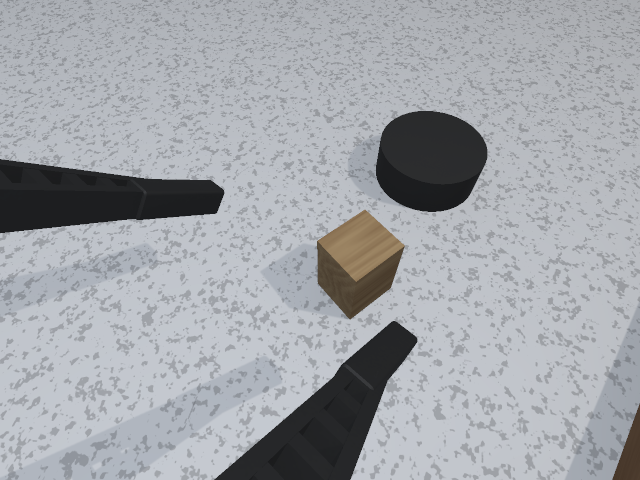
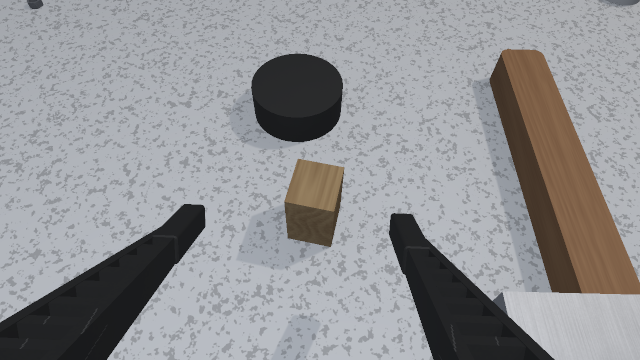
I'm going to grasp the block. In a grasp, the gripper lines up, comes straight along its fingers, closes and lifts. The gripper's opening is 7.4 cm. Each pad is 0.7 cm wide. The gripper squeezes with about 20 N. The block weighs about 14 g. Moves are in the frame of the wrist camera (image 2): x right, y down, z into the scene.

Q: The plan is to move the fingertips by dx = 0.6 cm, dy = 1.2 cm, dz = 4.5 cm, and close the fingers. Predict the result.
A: It slips out as the fingers close.

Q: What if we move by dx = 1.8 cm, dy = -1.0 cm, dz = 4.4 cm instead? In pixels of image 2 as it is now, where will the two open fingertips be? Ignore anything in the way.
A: (263, 190) and (410, 196)
